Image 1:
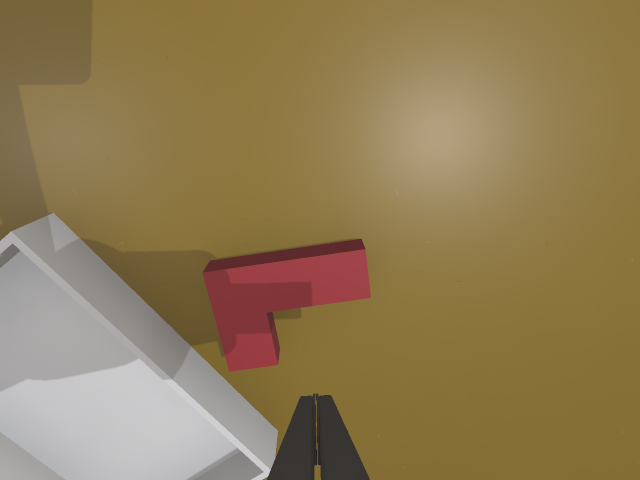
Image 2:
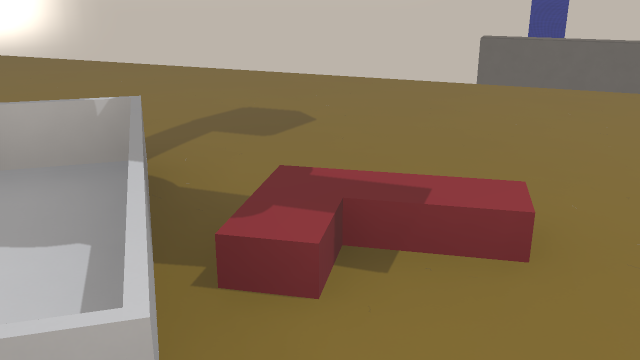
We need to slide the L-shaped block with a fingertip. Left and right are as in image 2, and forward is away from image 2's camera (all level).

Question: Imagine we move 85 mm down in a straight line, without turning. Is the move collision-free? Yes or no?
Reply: No
